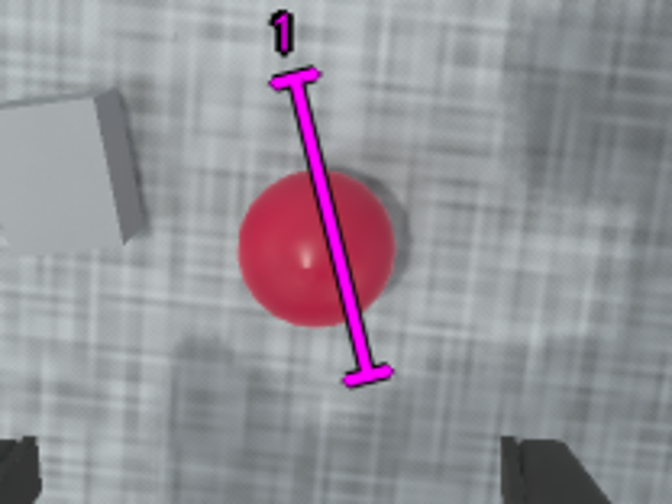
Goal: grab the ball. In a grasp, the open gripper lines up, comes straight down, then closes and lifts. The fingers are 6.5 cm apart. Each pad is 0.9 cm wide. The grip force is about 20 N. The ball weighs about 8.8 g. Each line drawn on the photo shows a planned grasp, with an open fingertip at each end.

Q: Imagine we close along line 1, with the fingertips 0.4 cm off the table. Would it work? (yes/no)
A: yes
